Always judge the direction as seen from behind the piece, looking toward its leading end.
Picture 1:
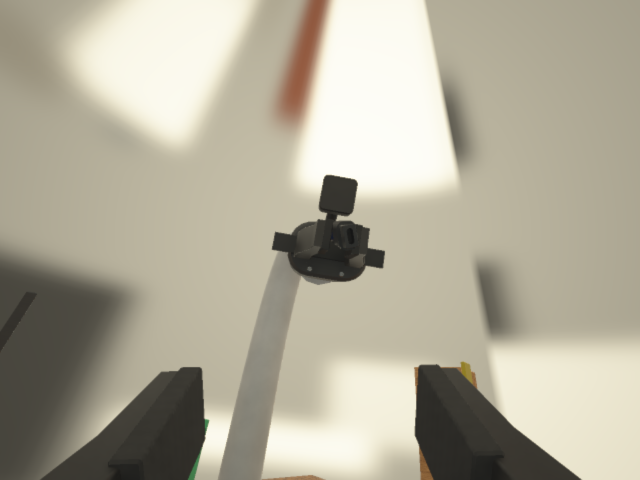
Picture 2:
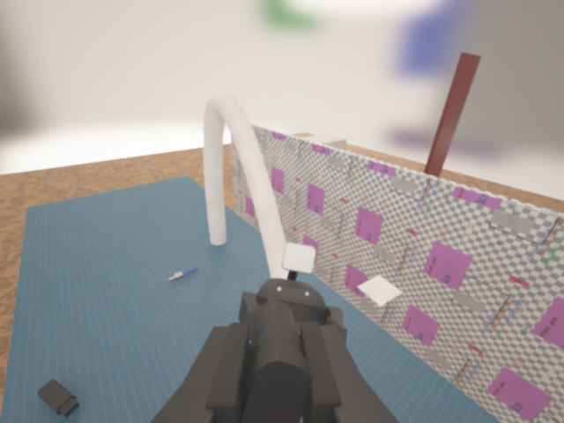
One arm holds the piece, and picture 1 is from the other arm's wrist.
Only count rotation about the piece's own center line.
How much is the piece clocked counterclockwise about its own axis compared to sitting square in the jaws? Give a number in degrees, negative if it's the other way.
-20
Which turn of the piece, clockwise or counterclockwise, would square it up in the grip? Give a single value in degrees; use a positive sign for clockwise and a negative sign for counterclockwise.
-20
